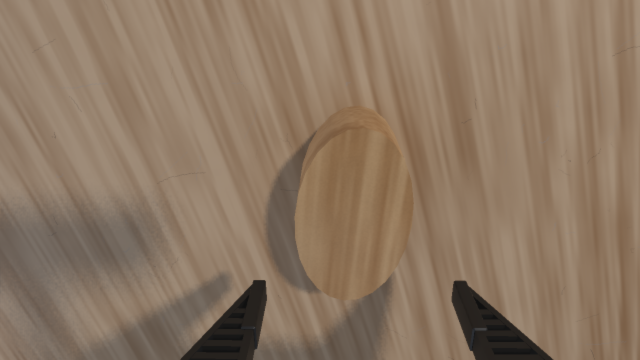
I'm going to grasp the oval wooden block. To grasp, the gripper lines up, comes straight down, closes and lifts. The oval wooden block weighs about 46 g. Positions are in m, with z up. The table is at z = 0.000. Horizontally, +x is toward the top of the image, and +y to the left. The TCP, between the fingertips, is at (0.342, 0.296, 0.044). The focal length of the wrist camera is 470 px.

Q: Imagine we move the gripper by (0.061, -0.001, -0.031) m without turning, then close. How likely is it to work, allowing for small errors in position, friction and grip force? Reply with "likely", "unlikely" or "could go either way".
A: unlikely

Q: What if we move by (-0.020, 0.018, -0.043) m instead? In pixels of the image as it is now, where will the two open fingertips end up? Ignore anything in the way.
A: (242, 268) and (387, 268)

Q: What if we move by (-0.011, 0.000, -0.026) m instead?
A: (275, 274) and (434, 274)

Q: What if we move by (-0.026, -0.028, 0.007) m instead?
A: (341, 358) and (523, 359)

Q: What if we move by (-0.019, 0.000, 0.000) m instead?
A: (268, 330) and (446, 331)

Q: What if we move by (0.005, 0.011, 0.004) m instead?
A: (233, 284) and (425, 284)
